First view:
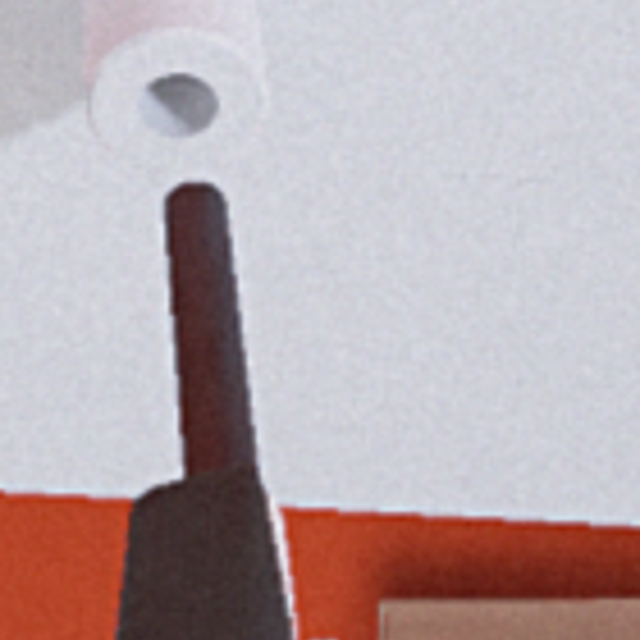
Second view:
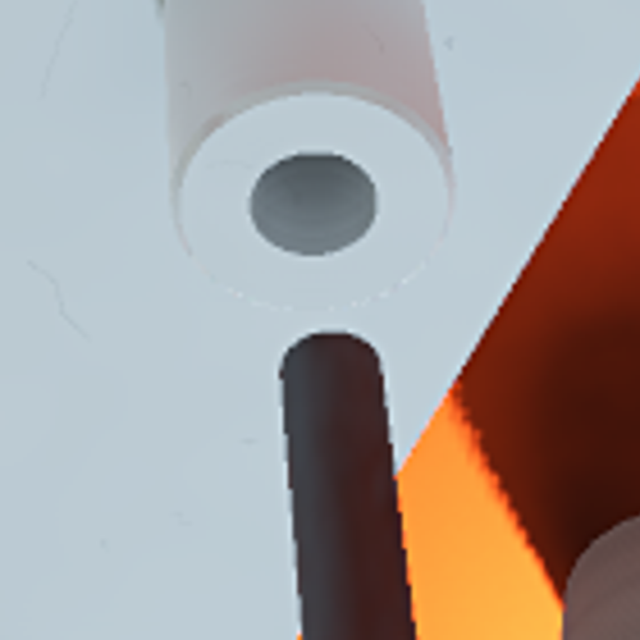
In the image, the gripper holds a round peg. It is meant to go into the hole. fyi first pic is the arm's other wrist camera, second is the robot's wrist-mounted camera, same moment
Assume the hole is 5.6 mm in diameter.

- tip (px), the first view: [195, 205]
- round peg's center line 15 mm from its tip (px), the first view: [214, 407]
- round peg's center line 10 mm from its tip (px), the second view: [352, 569]
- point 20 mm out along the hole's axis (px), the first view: [198, 348]
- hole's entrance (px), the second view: [313, 204]

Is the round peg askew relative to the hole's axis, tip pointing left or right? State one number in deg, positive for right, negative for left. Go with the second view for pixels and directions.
0
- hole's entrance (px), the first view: [177, 106]
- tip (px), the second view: [330, 371]
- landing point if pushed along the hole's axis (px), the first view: [185, 103]
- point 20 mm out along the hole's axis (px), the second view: [353, 573]
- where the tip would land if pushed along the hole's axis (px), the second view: [314, 215]

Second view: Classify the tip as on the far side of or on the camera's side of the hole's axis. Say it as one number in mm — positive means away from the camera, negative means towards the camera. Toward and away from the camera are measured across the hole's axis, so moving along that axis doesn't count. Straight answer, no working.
+1

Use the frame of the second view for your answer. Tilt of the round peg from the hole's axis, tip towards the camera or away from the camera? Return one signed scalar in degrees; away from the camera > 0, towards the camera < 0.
0

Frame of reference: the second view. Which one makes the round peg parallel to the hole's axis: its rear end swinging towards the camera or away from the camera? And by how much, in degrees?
0 degrees
